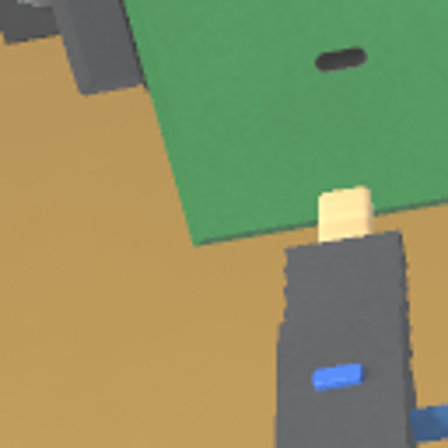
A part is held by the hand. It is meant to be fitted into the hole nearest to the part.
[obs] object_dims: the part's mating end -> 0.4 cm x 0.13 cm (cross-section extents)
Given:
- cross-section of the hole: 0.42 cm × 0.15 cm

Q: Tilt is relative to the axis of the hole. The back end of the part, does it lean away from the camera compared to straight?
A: Yes

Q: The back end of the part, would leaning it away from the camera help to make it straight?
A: No

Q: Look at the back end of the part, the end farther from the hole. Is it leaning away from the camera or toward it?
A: Away
